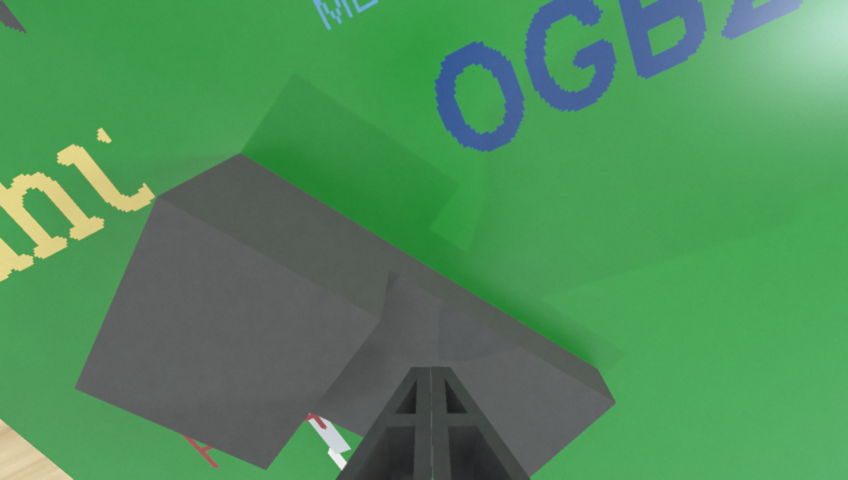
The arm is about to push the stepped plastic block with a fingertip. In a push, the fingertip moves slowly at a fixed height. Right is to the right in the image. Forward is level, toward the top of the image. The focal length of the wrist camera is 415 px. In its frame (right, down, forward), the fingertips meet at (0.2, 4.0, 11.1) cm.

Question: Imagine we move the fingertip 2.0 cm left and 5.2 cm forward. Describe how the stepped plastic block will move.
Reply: It slides, and turns counterclockwise by about 20° (seen from above).
